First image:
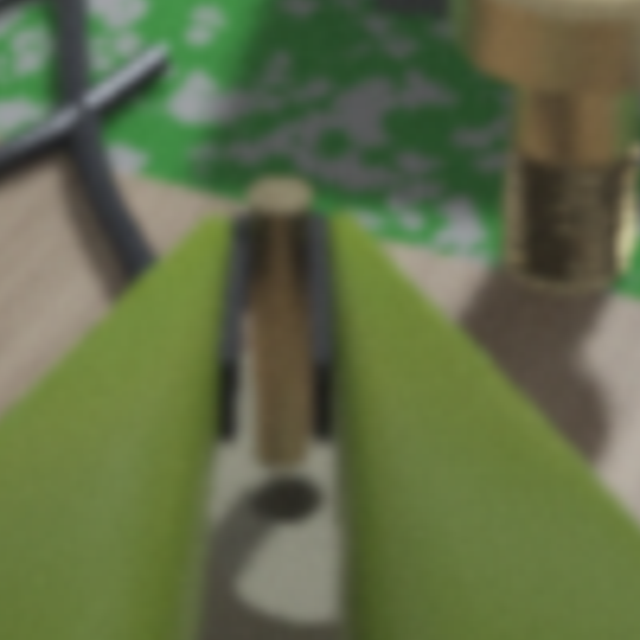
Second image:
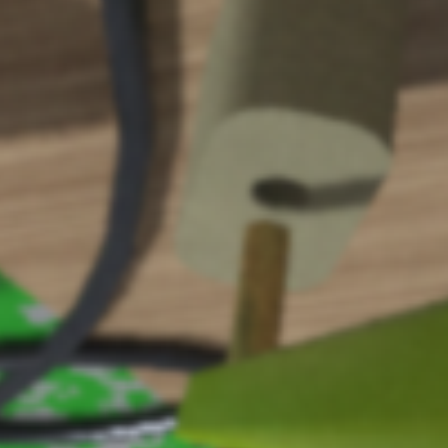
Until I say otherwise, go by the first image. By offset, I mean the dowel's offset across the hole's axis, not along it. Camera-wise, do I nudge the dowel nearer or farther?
nearer
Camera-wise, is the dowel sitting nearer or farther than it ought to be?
farther
